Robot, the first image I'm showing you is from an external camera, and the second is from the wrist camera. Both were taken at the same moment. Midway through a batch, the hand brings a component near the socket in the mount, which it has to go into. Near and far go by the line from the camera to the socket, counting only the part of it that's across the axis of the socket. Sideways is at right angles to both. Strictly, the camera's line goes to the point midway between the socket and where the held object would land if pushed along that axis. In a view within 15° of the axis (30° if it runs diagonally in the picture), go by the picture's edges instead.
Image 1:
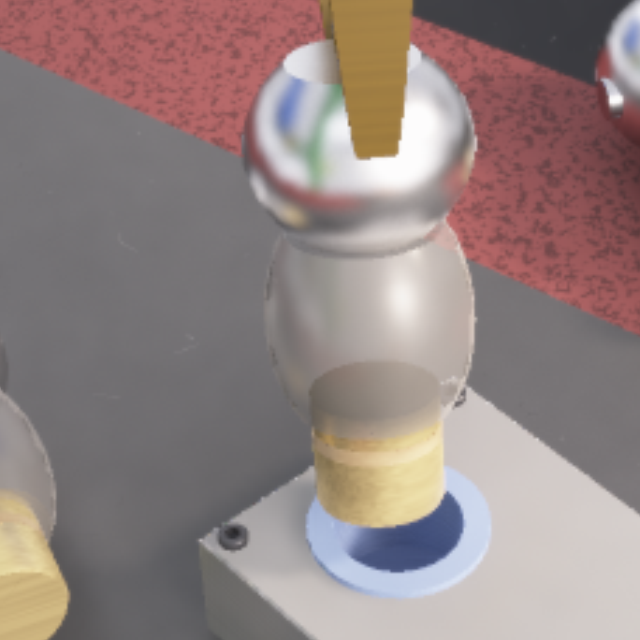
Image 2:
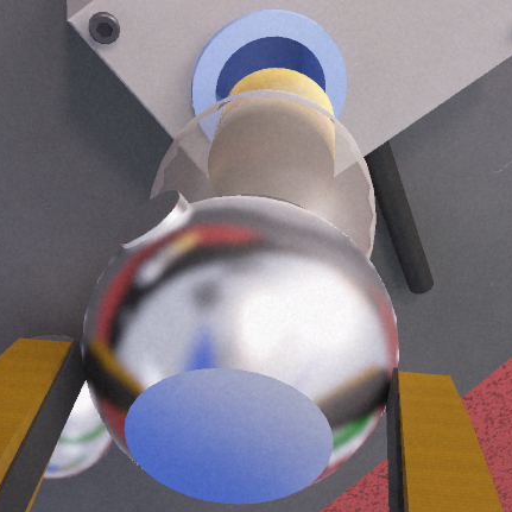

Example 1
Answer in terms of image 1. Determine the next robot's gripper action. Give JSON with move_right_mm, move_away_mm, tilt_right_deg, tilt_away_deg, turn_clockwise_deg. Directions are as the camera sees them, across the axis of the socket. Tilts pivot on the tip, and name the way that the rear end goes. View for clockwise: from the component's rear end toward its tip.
{"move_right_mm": 3.4, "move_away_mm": 0.2, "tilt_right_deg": 1, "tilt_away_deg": -17, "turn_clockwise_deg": 0}
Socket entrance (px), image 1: (398, 523)
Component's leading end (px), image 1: (381, 496)
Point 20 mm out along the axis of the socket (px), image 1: (395, 457)
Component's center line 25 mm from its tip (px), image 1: (374, 392)
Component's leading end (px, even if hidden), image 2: (279, 120)
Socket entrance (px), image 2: (271, 92)
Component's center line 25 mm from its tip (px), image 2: (271, 169)
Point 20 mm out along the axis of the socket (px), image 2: (291, 128)
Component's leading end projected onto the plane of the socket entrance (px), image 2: (271, 105)
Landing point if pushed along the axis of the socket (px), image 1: (382, 524)
